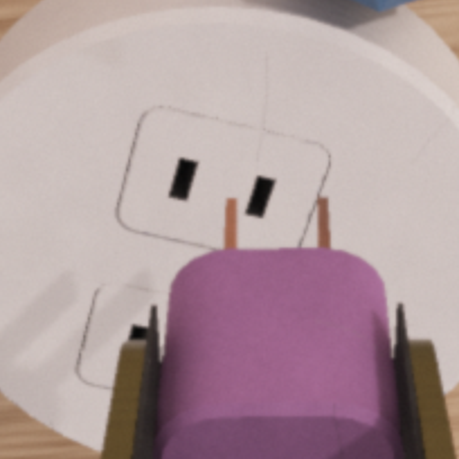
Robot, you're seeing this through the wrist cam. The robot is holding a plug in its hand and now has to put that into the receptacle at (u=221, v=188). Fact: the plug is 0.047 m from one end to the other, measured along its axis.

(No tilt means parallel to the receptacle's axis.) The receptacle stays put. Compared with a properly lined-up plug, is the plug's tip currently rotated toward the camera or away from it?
The tip is rotated 2° toward the camera.
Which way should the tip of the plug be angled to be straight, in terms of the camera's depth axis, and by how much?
Away from the camera, 2°
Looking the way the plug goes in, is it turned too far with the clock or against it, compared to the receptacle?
Against it
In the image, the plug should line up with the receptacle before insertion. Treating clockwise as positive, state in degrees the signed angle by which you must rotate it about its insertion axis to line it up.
+16°
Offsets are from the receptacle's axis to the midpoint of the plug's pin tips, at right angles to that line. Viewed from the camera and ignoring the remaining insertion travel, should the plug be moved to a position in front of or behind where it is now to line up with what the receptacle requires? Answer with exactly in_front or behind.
behind
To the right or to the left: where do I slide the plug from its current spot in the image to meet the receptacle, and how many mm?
To the left, 8.4 mm
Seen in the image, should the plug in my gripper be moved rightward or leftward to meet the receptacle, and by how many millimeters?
Leftward, 8.4 mm
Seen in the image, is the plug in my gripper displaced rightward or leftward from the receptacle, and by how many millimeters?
Rightward, 8.4 mm
